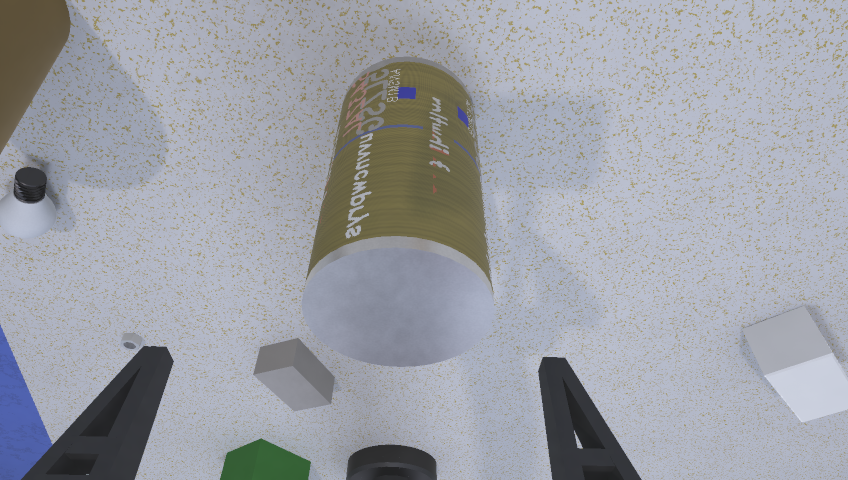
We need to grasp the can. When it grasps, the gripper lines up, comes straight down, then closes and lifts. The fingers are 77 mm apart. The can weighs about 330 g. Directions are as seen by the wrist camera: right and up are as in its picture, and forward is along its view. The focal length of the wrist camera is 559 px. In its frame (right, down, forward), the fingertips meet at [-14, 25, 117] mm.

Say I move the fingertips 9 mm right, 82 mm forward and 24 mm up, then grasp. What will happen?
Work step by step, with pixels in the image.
Open fingertips: [299, 240] and [516, 246]
Their height above the table: 101 mm
Way in: clear.
The fingers overlap it by 21 mm from their tips.
Width at the pads: 62 mm
Once gripped, the pads press on it about 15° from head-on.
Weight: about 330 g
Center of mass: [404, 198], 14 mm horizontally from the middle of where it's gripped
The pads can hold that.
Answer: It's held firmly, and lifts cleanly.
